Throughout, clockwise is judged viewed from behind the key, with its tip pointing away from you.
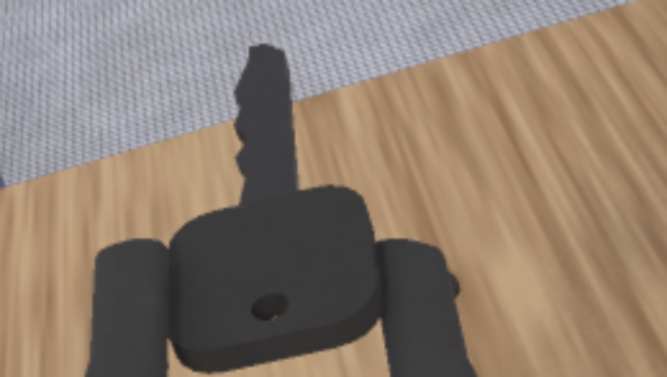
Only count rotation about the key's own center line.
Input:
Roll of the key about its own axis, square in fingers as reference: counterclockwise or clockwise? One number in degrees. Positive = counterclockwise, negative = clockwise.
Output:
17

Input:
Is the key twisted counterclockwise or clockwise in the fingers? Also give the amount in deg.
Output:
17 degrees counterclockwise

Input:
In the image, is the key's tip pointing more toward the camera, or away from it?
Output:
Away
